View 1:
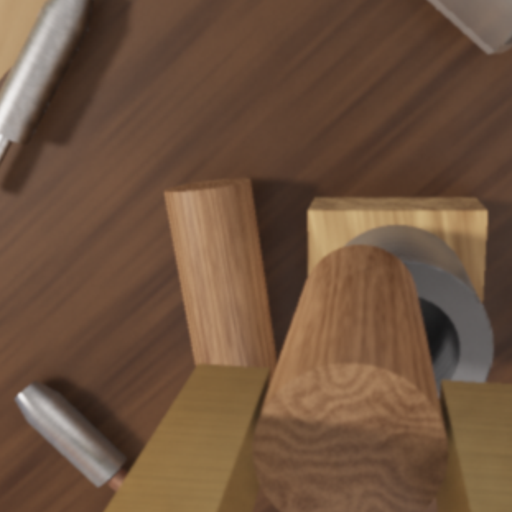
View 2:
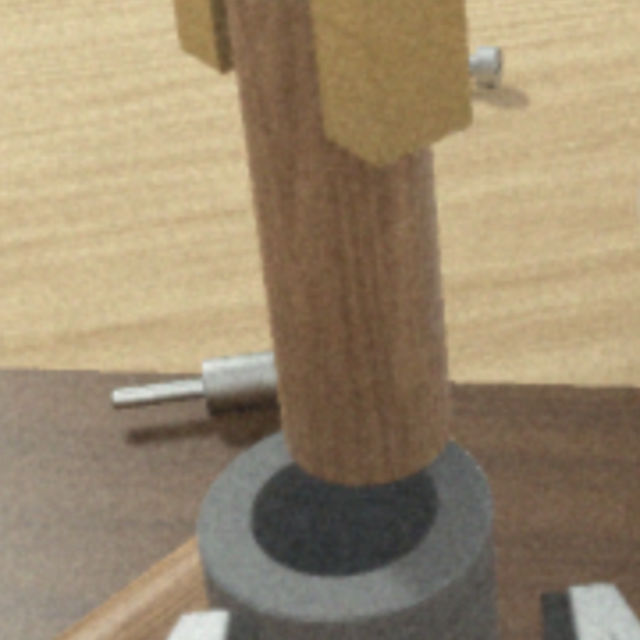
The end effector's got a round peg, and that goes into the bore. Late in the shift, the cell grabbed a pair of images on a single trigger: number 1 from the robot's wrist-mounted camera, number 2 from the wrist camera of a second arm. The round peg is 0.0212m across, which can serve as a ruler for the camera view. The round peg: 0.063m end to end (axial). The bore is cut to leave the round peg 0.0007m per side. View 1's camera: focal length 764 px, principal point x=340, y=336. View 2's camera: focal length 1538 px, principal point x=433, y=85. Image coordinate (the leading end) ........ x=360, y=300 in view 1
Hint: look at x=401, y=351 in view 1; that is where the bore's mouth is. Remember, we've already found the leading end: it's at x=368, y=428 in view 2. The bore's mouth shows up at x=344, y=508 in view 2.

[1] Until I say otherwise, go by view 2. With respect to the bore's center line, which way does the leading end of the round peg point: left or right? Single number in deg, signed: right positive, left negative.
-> 0.0

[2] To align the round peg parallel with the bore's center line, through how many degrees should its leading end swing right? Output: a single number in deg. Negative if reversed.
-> 0.0

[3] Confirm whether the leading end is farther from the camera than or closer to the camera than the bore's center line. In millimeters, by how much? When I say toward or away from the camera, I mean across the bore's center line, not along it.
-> farther, 12.5 mm

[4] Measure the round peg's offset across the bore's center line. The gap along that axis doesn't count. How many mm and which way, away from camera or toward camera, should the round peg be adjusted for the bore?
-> 12.5 mm toward the camera.

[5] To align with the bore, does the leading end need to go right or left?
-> left

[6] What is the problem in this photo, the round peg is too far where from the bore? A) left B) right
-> B
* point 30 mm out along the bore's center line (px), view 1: x=407, y=415
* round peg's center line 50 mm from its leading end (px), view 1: x=353, y=407
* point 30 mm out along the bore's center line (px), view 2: x=320, y=298
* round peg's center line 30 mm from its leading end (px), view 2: x=347, y=225
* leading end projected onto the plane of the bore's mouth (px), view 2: x=369, y=436
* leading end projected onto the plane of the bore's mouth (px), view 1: x=360, y=298
